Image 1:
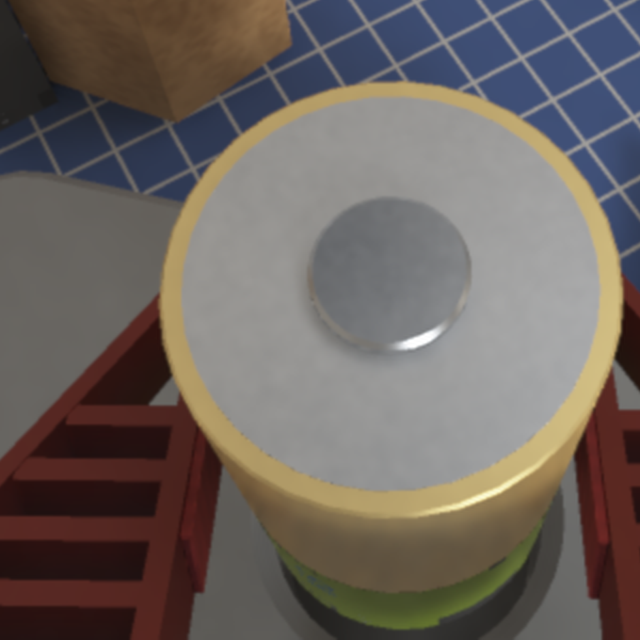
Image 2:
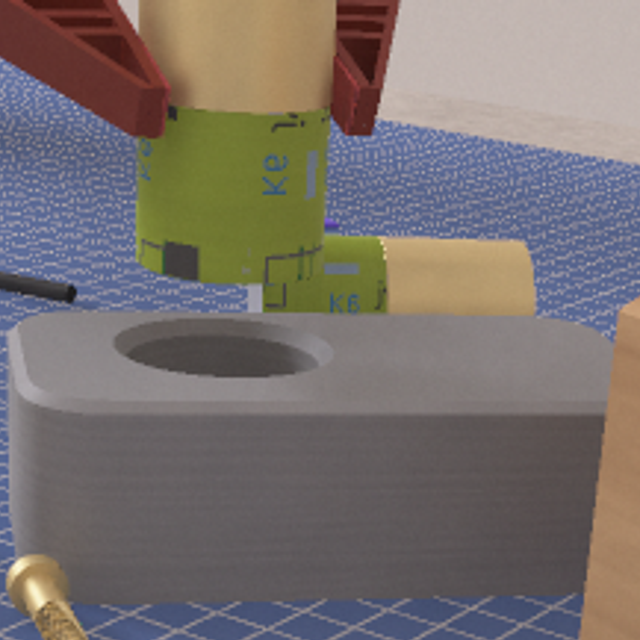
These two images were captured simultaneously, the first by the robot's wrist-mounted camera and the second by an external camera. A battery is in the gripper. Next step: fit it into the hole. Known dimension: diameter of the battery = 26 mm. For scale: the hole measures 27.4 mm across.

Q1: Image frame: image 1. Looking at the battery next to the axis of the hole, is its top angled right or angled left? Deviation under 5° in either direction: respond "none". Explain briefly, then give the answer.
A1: Tip at (403, 477)
50 mm back along its center line: (390, 277)
If it were straight, that would be at (389, 277)
The difference has a component of 0.0 px right
At about 17.87 px/mm, that's 0.0 / 17.87 = 0.0 mm
Its top leans asin(0.0 / 50) = 0° that way
Final answer: none
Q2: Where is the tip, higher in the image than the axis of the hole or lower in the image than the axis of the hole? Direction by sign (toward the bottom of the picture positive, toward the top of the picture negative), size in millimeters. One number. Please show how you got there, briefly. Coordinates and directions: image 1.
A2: Tip at (403, 477), hole at (407, 509)
Gap along the axis ≈ 11.8 mm
Pushed straight in, it lands at (405, 504)
Its miss has a component of 5.6 px toward the top of the picture
Scale that way ≈ 10.24 px/mm
Offset = 5.6 / 10.24 = 0.5 mm
Final answer: -0.5
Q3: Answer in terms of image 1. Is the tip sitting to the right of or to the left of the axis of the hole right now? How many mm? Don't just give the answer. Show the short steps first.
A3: Tip at (403, 477), hole at (407, 509)
Gap along the axis ≈ 11.8 mm
Pushed straight in, it lands at (405, 504)
Its miss has a component of 1.3 px left
Scale that way ≈ 9.97 px/mm
Offset = 1.3 / 9.97 = 0.1 mm
Final answer: Left, 0.1 mm
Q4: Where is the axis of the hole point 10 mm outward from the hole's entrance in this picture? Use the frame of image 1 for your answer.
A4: (405, 488)
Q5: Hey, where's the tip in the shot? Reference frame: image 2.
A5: (229, 264)
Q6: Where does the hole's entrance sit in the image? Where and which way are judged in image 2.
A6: (224, 346)
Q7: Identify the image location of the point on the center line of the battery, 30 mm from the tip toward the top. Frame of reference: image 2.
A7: (237, 39)
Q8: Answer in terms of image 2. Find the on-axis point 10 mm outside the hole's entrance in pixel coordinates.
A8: (226, 276)
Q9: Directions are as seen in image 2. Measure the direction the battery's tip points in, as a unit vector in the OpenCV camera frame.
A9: [-0.07, 0.90, 0.43]
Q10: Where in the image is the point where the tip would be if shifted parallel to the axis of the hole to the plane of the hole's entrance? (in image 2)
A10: (226, 347)
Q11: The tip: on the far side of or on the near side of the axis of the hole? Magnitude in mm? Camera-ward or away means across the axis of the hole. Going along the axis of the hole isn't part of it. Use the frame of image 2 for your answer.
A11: Near side, 0.5 mm
